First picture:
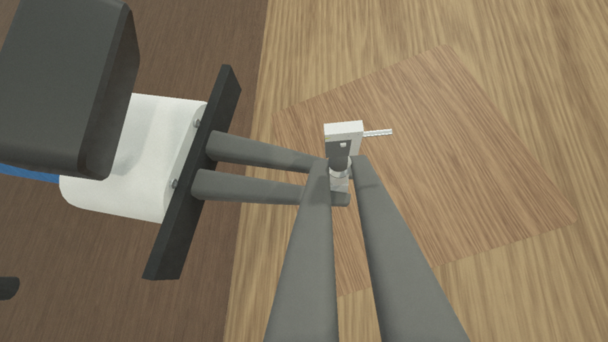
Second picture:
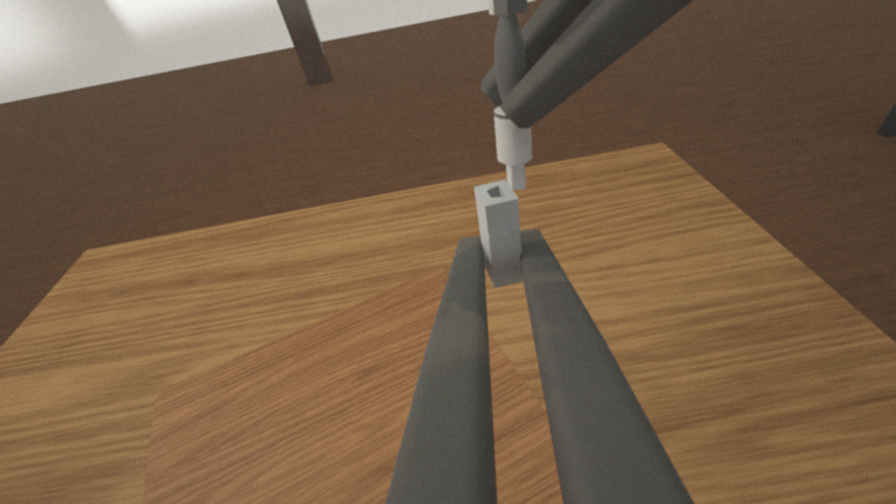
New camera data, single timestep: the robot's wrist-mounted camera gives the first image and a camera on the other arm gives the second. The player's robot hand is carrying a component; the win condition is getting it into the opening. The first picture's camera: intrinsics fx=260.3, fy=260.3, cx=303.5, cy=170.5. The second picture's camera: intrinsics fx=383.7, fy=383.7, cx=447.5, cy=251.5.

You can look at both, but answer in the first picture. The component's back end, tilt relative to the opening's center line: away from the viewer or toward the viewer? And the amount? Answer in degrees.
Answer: 1° toward
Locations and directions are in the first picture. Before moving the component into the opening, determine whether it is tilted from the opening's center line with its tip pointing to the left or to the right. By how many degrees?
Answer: 3° left
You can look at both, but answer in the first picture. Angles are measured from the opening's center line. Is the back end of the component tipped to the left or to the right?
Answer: right
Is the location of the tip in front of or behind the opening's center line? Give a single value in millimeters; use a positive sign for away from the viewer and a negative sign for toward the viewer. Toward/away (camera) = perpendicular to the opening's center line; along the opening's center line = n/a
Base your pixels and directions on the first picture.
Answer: -5
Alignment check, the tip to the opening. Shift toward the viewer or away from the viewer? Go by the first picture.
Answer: away
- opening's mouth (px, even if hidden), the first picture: (337, 172)
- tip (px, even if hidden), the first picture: (337, 182)
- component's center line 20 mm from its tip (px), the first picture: (339, 165)
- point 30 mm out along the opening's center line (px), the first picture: (335, 141)
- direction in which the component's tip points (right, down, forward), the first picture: [0.09, 0.34, 0.94]
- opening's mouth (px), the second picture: (495, 192)
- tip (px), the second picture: (515, 186)
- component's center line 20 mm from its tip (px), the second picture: (511, 90)
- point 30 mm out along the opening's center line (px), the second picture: (480, 39)
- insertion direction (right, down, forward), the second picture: [0.16, 0.79, 0.60]
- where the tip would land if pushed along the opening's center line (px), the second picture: (516, 187)
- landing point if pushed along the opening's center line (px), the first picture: (337, 182)
